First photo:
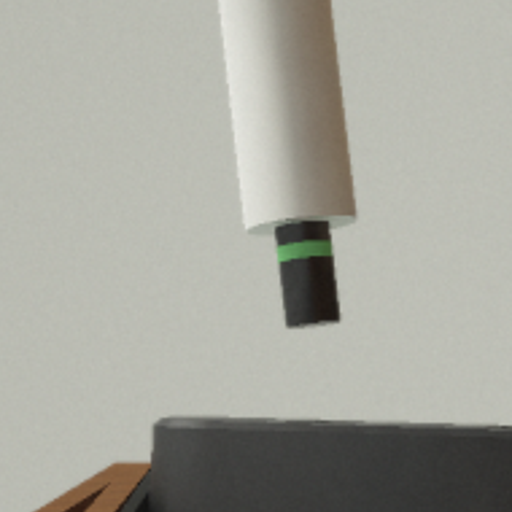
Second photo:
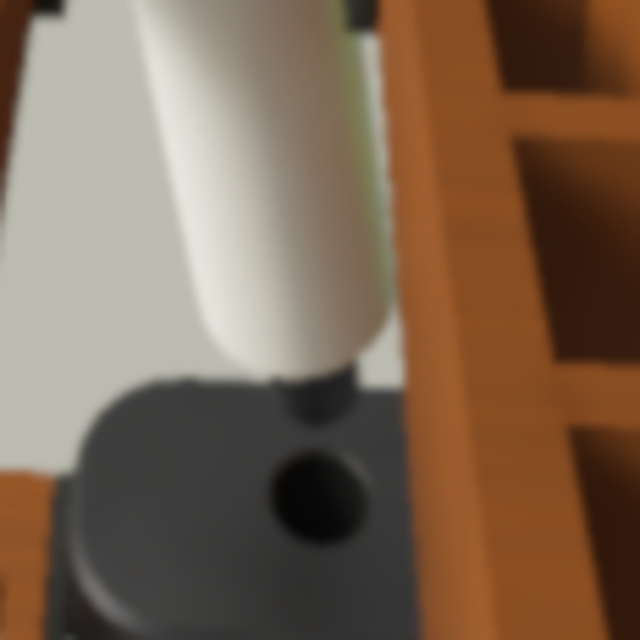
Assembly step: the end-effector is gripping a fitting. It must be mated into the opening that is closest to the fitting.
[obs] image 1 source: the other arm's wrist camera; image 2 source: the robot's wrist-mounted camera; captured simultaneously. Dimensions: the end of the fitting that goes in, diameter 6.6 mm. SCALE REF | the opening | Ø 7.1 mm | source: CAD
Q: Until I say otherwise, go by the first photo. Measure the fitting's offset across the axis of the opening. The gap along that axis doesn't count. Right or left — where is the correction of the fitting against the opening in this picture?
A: Right
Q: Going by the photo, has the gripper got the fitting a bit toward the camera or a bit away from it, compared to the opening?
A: A bit away from the camera, 2 mm.
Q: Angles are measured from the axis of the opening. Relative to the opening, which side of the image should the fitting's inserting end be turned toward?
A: Left
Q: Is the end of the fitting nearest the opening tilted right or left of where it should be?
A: right
